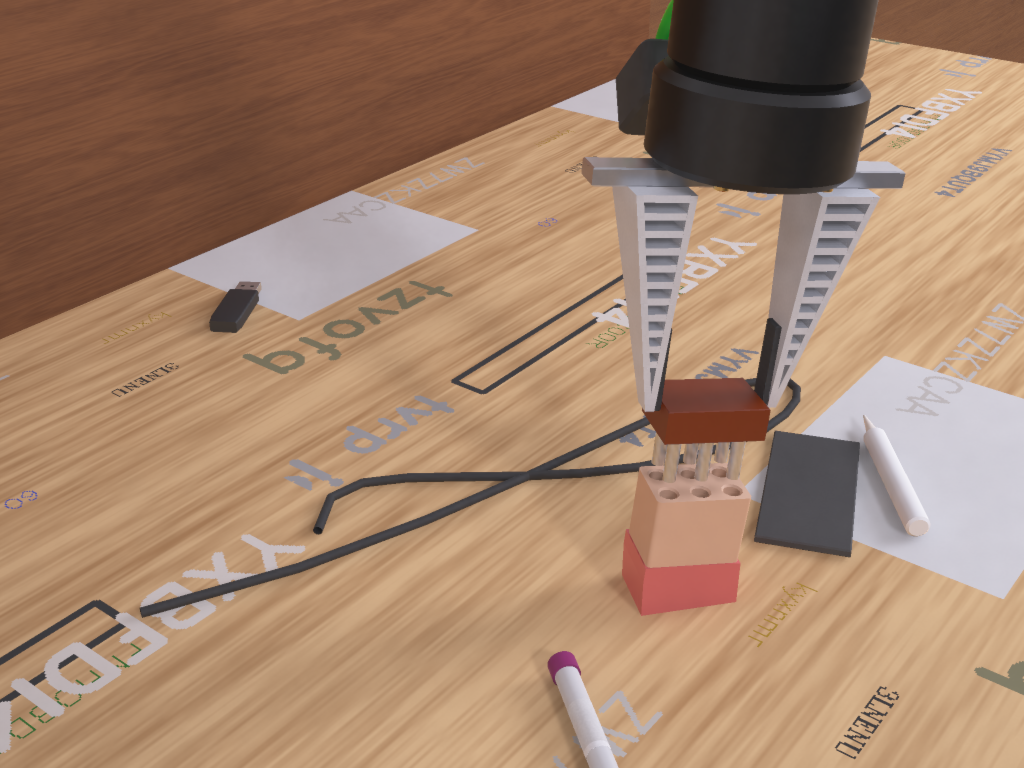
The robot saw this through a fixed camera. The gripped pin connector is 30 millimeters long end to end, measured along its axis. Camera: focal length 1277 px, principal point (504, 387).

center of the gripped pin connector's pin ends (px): (695, 469)
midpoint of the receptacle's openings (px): (694, 482)
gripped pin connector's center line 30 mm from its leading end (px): (707, 395)
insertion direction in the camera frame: [-0.09, 0.87, 0.48]
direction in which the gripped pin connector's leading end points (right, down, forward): [-0.08, 0.89, 0.44]
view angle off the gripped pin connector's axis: 61°
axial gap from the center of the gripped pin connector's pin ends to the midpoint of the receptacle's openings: 4.2 mm
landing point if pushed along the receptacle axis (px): (693, 479)
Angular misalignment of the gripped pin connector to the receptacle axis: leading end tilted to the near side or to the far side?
near side
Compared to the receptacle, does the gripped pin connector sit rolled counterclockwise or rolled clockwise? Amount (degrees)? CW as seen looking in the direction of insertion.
0°
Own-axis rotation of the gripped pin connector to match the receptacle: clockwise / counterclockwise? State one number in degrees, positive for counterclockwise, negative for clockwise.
0
